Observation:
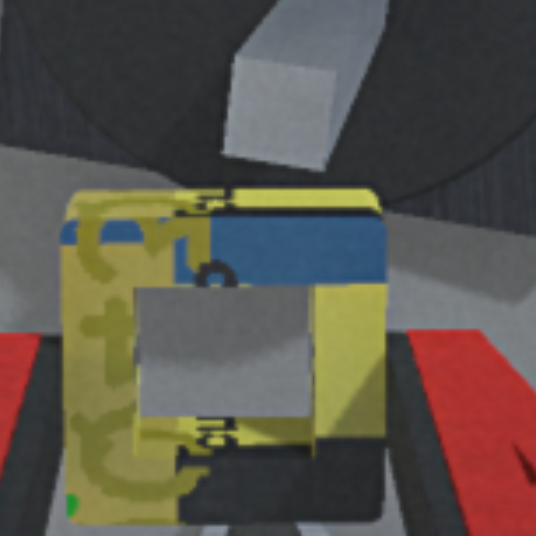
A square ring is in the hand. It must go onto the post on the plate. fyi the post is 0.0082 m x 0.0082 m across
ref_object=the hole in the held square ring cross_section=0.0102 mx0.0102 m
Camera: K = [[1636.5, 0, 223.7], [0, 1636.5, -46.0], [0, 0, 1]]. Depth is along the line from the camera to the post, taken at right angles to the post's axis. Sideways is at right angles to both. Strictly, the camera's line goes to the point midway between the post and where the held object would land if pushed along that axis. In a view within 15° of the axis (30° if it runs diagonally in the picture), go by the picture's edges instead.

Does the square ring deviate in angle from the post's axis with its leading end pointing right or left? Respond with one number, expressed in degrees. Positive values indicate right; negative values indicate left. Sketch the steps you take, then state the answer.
Leading end at (224, 335)
10 mm back along its center line: (224, 405)
If it were straight, that would be at (190, 406)
The difference has a component of 29.2 px right
At about 18.67 px/mm, that's 29.2 / 18.67 = 1.6 mm
Its tail end leans asin(1.6 / 10) = 9° that way, so its leading end points left
Final answer: -9

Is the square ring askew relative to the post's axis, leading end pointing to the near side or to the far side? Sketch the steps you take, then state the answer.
Leading end at (224, 335)
10 mm back along its center line: (224, 405)
If it were straight, that would be at (190, 406)
The difference has a component of 16.6 px to the near side
At about 17.03 px/mm, that's 16.6 / 17.03 = 1.0 mm
Its tail end leans asin(1.0 / 10) = 6° that way, so its leading end points to the far side
Final answer: Far side

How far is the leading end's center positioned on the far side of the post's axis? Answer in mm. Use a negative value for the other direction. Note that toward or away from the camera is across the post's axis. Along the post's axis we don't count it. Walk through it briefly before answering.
Leading end at (224, 335), post at (279, 113)
Gap along the axis ≈ 33.9 mm
Pushed straight on, it lands at (301, 172)
Its miss has a component of 41.5 px to the far side
Scale that way ≈ 11.96 px/mm
Offset = 41.5 / 11.96 = 3.5 mm
Final answer: +3.5

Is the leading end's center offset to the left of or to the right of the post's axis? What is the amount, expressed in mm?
3.7 mm right

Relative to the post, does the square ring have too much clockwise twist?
No.

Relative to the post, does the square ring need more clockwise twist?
Yes.

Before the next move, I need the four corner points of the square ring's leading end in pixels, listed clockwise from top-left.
(69, 189), (377, 187), (375, 478), (75, 480)

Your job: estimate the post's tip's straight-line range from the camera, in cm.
13.1 cm

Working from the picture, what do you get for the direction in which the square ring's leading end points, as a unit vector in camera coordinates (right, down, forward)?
[0.00, -0.14, 0.99]

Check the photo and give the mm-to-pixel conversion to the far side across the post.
12.0

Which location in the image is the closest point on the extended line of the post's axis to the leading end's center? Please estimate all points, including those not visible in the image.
(194, 257)
